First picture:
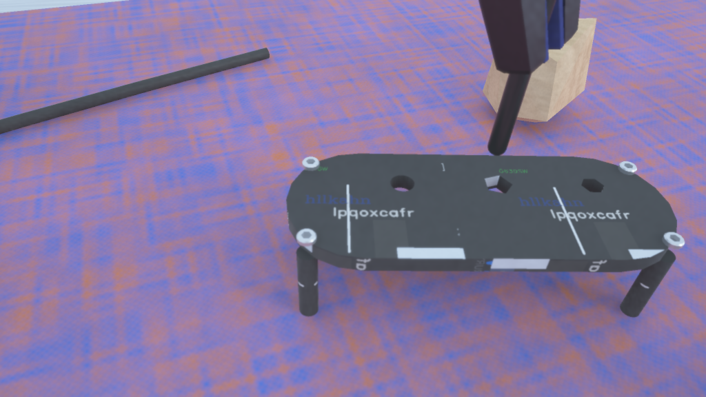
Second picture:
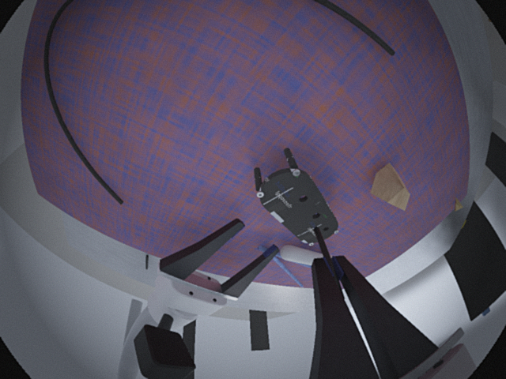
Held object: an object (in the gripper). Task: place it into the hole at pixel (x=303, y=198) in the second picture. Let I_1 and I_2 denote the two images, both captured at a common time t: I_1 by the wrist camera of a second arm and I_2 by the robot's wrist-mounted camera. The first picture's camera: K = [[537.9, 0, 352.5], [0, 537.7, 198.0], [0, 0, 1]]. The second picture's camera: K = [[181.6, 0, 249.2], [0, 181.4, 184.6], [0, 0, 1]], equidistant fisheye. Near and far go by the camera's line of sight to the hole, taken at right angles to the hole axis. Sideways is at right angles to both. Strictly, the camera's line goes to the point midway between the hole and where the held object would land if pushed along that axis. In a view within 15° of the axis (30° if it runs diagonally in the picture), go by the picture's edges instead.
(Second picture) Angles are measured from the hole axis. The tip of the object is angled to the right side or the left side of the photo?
It is angled to the left side.
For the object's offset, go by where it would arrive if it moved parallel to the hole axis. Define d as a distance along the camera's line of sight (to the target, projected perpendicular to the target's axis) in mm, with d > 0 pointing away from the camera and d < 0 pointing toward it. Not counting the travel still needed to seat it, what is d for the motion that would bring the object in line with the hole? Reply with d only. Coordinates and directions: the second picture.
-20.8
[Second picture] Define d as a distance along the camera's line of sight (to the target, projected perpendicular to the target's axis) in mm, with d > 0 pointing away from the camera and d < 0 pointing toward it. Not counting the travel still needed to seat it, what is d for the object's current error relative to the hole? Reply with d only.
20.8
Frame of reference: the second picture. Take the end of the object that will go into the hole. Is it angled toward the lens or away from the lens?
Toward the lens
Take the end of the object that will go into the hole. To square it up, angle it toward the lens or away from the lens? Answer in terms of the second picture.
Away from the lens
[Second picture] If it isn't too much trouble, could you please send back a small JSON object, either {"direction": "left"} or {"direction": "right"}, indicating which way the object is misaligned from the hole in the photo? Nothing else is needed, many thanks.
{"direction": "right"}
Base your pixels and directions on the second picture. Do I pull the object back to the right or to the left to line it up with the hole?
left
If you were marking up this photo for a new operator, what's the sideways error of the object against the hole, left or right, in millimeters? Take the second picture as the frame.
Right, 1.4 mm
